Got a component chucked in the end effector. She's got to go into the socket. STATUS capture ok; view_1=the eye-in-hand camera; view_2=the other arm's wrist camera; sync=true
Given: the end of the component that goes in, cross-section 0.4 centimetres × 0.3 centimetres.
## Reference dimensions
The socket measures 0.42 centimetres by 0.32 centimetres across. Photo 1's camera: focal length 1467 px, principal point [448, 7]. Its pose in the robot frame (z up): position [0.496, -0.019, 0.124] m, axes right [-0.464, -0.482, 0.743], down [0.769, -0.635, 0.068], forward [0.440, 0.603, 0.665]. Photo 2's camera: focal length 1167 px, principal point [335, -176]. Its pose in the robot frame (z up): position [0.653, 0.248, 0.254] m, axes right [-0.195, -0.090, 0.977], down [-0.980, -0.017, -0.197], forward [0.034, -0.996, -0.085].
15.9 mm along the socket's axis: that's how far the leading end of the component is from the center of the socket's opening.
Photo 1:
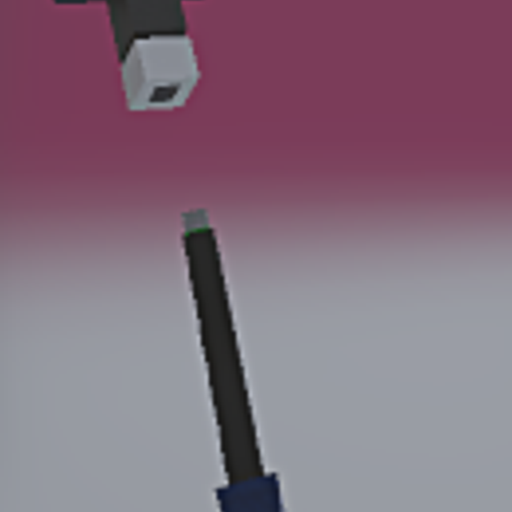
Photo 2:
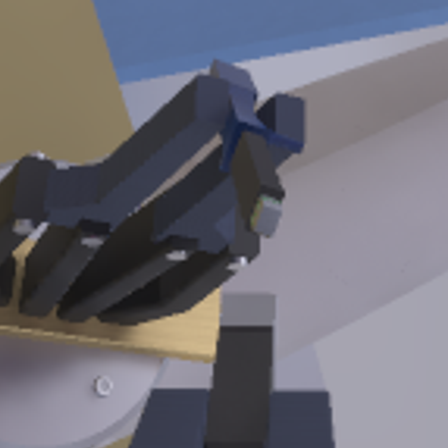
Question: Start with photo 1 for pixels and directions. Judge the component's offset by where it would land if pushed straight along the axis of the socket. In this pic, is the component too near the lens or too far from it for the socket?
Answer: Too far
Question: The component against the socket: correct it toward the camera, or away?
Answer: toward the camera
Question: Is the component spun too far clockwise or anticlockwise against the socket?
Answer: anticlockwise
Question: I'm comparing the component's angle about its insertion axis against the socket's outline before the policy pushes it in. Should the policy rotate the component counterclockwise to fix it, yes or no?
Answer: No.
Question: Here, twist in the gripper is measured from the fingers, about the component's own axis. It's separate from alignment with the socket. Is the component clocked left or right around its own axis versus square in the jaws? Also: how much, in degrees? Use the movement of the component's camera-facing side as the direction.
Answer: Hard to tell from this view: probably between 21° left and 7° right. A closer look or another angle would help.
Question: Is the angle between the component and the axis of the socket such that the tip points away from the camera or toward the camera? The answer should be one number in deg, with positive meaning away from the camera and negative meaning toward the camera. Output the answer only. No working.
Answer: 21
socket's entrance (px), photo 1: [164, 93]
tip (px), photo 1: [196, 220]
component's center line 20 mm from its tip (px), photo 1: [222, 355]
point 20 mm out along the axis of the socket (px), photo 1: [198, 244]
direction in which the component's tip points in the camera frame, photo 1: [-0.27, -0.63, 0.73]
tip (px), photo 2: [268, 221]
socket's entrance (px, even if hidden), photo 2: [250, 318]
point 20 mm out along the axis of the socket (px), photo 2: [259, 219]
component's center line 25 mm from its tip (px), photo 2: [252, 172]
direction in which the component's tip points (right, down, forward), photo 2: [0.16, -0.02, -0.99]
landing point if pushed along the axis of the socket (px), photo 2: [261, 301]
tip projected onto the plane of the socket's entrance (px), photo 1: [169, 103]
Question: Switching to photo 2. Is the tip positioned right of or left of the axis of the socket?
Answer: right
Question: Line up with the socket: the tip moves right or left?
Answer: left
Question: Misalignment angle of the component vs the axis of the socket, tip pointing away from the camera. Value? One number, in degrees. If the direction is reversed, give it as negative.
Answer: -20
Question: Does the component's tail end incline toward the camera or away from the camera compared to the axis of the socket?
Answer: away
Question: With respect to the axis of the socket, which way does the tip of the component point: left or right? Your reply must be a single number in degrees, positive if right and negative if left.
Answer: 7
